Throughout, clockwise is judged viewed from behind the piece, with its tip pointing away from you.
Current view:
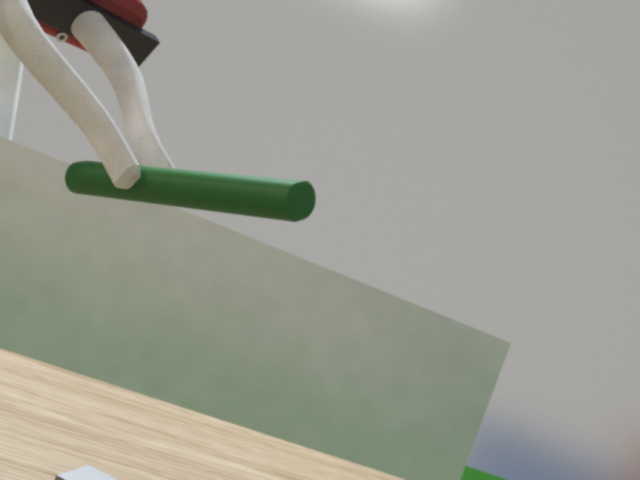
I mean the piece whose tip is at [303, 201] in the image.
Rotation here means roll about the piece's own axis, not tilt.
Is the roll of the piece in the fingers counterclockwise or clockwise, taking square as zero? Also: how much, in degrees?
clockwise, 17.9°

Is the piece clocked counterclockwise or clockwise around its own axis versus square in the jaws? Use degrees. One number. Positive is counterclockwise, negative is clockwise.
-17.9
